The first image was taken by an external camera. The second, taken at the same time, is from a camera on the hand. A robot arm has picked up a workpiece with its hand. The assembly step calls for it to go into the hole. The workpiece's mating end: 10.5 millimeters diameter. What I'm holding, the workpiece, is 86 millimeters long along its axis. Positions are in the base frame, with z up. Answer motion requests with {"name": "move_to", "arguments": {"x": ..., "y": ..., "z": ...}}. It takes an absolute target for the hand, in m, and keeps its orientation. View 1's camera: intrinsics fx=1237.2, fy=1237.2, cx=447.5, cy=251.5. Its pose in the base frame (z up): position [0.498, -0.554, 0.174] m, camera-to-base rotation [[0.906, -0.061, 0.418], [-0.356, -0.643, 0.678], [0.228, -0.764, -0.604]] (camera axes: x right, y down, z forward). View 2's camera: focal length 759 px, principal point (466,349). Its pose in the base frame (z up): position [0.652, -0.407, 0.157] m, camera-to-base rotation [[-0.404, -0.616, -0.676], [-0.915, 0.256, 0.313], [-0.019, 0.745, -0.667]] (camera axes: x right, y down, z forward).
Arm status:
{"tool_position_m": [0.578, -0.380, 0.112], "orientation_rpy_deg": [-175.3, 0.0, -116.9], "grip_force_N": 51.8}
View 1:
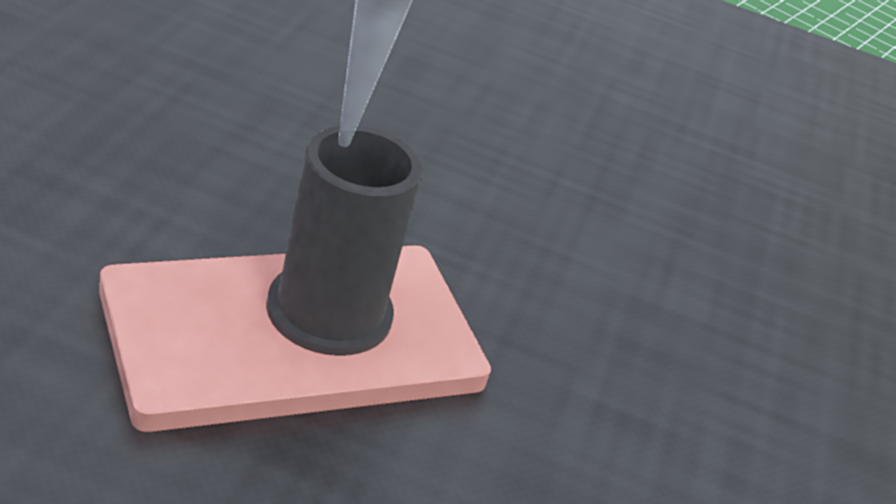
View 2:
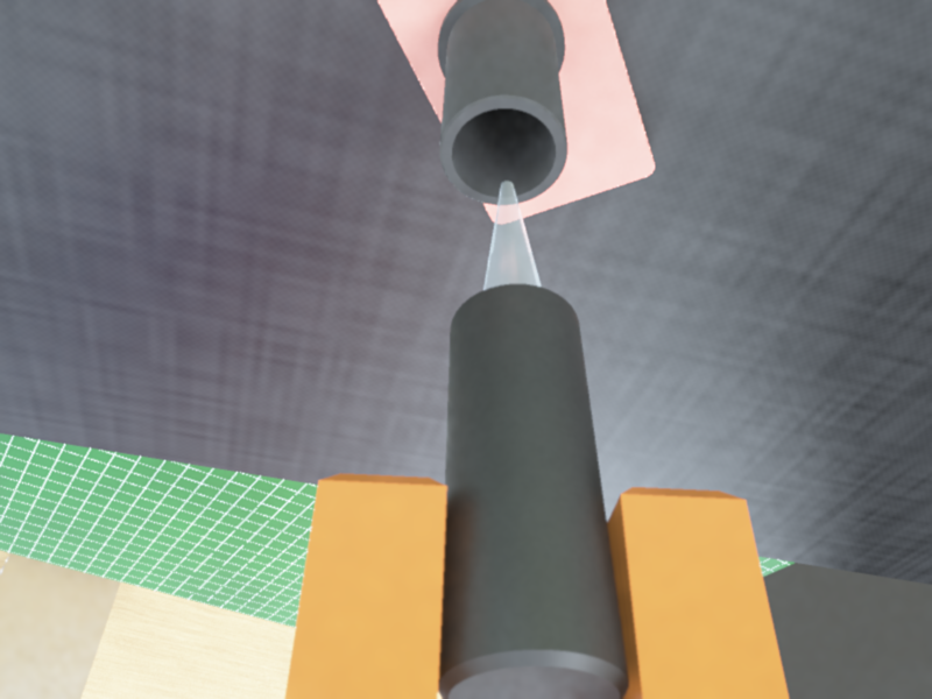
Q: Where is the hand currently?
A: [0.578, -0.380, 0.112]
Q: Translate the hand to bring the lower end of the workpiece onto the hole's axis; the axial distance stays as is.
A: {"name": "move_to", "arguments": {"x": 0.582, "y": -0.381, "z": 0.112}}
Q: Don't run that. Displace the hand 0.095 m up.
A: {"name": "move_to", "arguments": {"x": 0.578, "y": -0.380, "z": 0.207}}
